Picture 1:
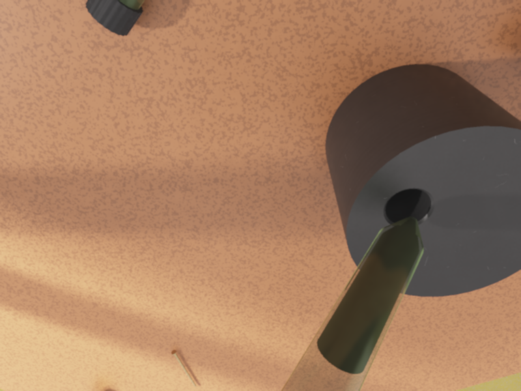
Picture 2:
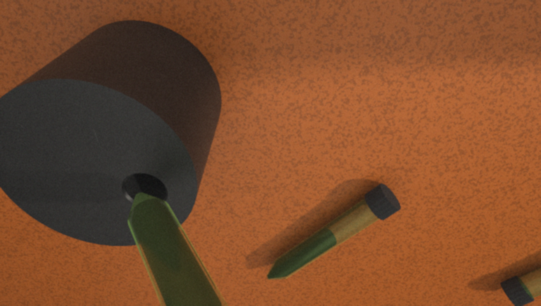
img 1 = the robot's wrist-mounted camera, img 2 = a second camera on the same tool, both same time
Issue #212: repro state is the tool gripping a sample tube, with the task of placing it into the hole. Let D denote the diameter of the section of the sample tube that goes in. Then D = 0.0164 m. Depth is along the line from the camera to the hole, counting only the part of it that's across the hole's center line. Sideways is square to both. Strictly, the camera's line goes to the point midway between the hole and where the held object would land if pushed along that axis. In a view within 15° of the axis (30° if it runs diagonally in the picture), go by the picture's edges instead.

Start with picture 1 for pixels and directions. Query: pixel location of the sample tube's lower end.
(412, 220)
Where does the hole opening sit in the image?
(408, 208)
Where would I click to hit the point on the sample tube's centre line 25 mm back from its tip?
(389, 262)
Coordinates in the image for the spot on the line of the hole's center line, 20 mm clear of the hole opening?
(425, 243)
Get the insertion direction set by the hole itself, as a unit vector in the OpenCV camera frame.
[0.03, -0.57, 0.82]
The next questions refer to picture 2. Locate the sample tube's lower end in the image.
(140, 196)
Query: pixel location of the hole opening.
(144, 190)
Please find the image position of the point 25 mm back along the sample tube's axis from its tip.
(157, 232)
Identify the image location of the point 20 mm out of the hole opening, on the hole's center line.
(129, 224)
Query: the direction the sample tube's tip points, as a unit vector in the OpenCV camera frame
[-0.52, -0.44, 0.74]
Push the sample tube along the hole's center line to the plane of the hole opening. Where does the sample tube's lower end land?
(144, 188)
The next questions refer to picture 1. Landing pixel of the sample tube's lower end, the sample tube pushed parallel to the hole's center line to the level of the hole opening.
(407, 212)
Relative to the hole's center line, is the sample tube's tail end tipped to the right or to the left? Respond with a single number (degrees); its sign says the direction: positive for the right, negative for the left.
-29
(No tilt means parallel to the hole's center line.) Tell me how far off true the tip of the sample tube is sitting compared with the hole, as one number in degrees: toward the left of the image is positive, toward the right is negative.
-29°
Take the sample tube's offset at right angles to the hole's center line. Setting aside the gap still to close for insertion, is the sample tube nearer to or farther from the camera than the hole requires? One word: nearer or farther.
farther
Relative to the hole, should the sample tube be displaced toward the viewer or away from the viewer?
Toward the viewer
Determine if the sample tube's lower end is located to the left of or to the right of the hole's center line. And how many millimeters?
0.9 mm left
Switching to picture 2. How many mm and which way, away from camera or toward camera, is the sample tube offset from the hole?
1.5 mm toward the camera.
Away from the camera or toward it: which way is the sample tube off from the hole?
toward
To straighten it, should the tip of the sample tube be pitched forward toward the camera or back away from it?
The tip should be pitched forward toward the camera.
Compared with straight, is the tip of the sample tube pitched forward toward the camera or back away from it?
The tip is pitched back away from the camera.
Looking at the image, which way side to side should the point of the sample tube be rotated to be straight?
Right
